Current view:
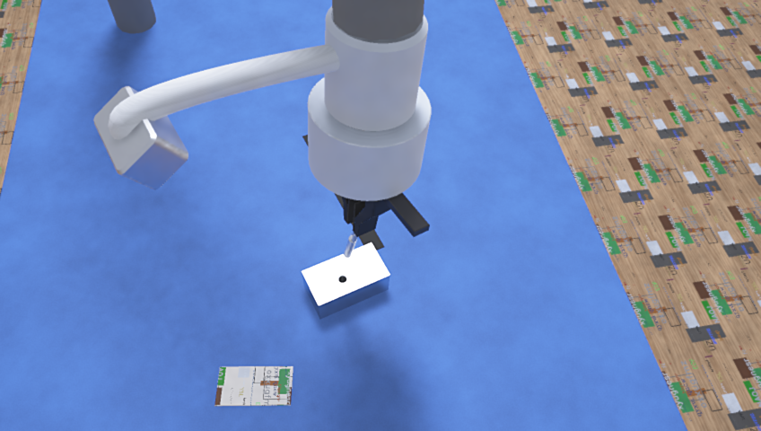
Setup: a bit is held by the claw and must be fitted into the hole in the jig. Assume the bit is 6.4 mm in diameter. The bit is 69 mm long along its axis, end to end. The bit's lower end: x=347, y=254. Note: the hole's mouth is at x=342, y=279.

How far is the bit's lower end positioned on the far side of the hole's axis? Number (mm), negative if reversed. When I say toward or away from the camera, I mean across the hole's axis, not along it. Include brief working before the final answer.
Bottom at x=347, y=254, hole at x=342, y=279
Gap along the axis ≈ 35.7 mm
Pushed straight in, it lands at x=347, y=276
Its miss has a component of 2.6 px away from the camera
Scale that way ≈ 1.04 px/mm
Offset = 2.6 / 1.04 = 2.5 mm
=> +2.5
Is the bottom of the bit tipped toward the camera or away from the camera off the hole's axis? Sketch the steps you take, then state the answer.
Bottom at x=347, y=254
30 mm back along its center line: x=352, y=239
If it were straight, that would be at x=346, y=234
The difference has a component of 4.3 px toward the camera
At about 1.11 px/mm, that's 4.3 / 1.11 = 3.9 mm
Its top leans asin(3.9 / 30) = 7° that way, so its bottom points away from the camera
=> Away
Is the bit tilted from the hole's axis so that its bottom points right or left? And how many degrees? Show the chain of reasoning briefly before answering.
Bottom at x=347, y=254
30 mm back along its center line: x=352, y=239
If it were straight, that would be at x=346, y=234
The difference has a component of 5.7 px right
At about 1.31 px/mm, that's 5.7 / 1.31 = 4.4 mm
Its top leans asin(4.4 / 30) = 8° that way, so its bottom points left
=> 8 degrees left
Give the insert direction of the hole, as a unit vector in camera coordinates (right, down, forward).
[-0.04, 0.57, 0.82]
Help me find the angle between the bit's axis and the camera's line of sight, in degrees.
25
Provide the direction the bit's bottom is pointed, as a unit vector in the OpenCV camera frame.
[-0.19, 0.45, 0.87]
